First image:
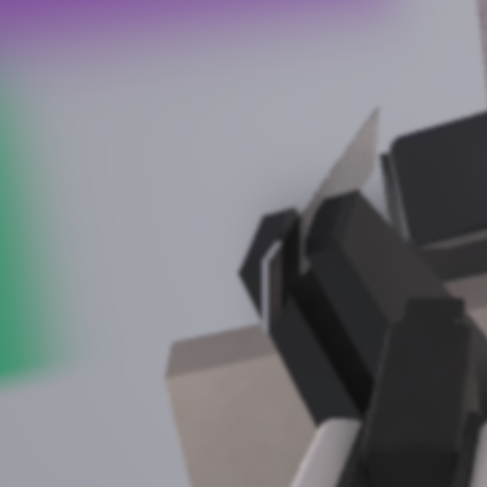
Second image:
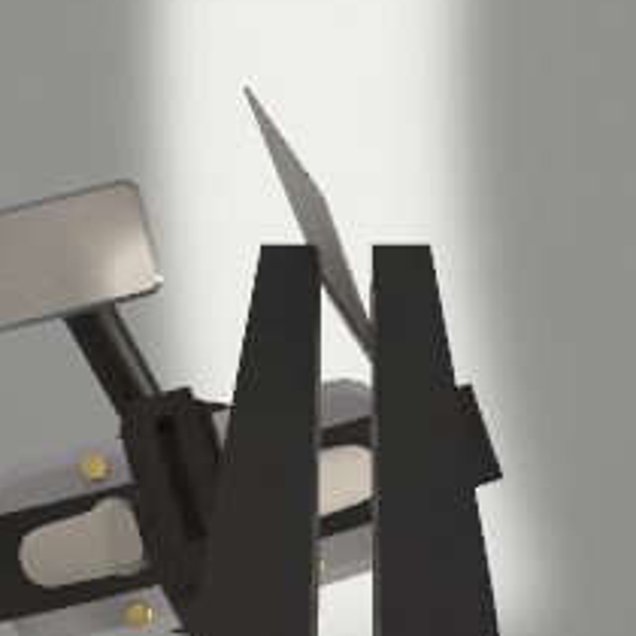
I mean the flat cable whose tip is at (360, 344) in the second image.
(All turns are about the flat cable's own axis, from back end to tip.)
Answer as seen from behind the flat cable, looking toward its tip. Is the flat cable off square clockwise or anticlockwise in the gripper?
anticlockwise
